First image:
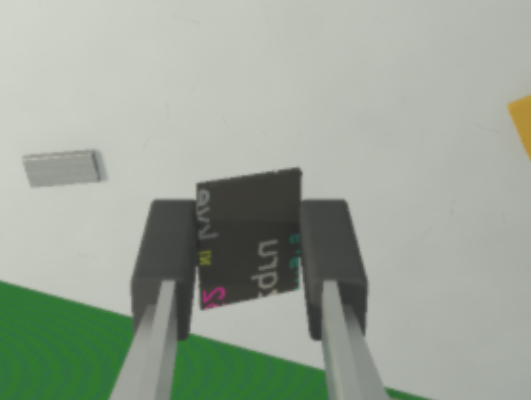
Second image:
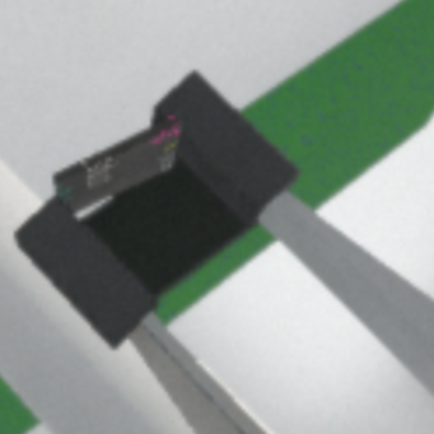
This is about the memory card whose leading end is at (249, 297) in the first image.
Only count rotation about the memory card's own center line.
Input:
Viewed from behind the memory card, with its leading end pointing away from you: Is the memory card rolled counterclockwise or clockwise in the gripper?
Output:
counterclockwise
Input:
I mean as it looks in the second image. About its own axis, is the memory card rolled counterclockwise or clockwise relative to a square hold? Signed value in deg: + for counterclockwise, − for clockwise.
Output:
-16
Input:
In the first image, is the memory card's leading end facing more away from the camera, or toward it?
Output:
away
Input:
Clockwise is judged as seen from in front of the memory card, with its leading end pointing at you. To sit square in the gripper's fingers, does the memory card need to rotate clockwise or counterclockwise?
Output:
counterclockwise
